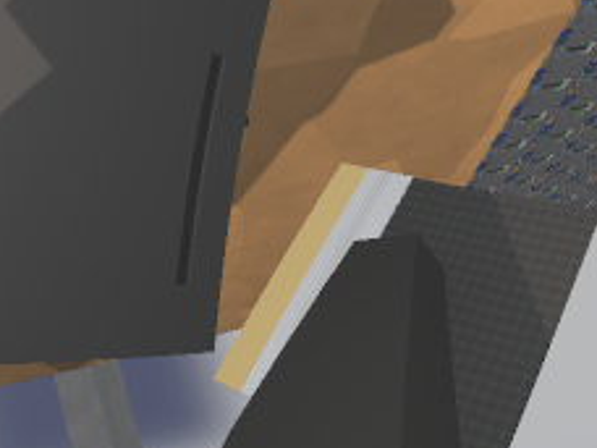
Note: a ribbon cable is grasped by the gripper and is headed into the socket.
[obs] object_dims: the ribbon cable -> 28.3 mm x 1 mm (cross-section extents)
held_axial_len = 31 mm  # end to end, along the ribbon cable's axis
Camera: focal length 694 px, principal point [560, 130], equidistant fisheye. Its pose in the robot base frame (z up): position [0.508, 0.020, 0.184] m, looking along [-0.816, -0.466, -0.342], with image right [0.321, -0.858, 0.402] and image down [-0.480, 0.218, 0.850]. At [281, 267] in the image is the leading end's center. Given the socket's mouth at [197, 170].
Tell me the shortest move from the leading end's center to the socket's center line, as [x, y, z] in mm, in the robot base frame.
[3.4, -3.1, -6.1]
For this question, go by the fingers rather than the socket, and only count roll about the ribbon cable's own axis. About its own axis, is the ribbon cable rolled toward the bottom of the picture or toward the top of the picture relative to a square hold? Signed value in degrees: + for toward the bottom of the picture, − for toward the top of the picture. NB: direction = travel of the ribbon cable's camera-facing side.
0
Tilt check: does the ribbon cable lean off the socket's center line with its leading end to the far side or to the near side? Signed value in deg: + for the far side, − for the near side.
-5
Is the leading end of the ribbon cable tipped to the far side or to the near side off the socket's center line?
Near side
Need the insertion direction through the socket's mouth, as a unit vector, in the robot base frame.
[-0.60, 0.52, -0.60]
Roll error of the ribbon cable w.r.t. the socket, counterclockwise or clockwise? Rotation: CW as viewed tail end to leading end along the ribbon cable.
Clockwise
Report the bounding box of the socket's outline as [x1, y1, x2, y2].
[177, 55, 223, 283]
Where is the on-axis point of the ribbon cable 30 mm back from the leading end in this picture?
[537, 343]
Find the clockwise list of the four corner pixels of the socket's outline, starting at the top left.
[214, 55], [223, 57], [187, 283], [177, 283]
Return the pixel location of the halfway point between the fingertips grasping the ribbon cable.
[416, 269]
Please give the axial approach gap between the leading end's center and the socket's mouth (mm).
18.8 mm
